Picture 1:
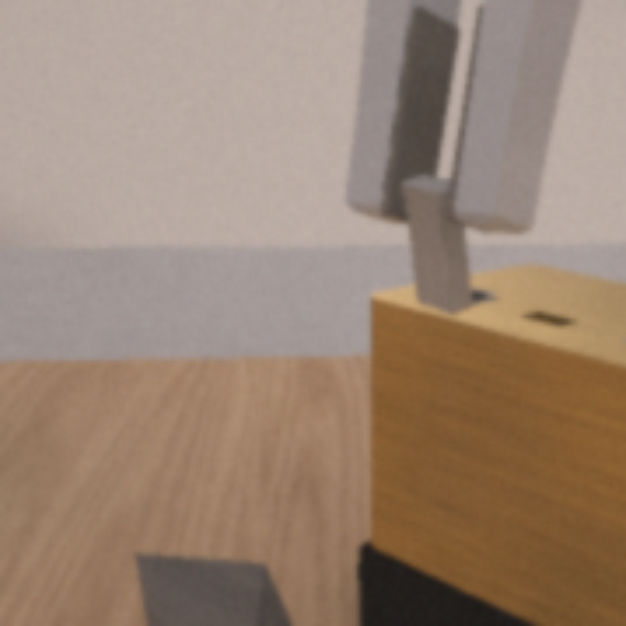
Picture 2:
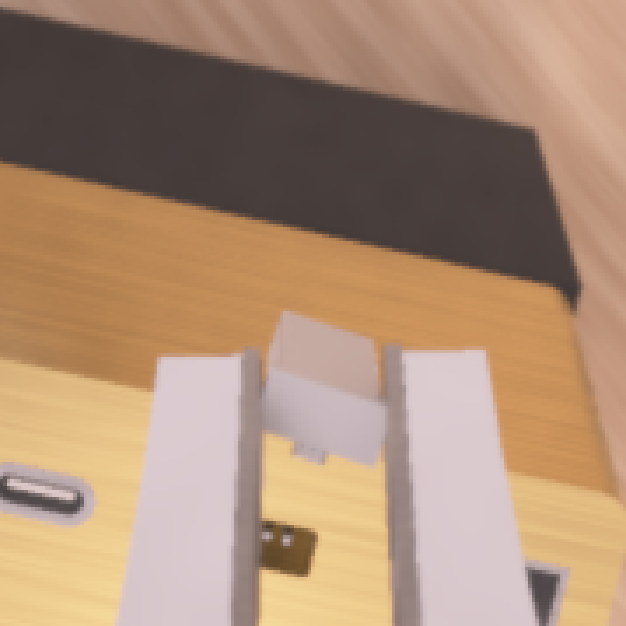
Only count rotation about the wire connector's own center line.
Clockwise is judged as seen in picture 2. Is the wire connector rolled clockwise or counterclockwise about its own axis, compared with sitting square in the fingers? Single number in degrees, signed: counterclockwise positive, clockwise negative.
-19.2
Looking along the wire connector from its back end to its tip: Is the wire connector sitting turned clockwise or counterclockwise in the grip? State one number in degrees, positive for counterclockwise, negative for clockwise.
-19.2
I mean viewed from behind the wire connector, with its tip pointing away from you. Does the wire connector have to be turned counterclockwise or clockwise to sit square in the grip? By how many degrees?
19.2° counterclockwise
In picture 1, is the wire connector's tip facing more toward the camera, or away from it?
Away
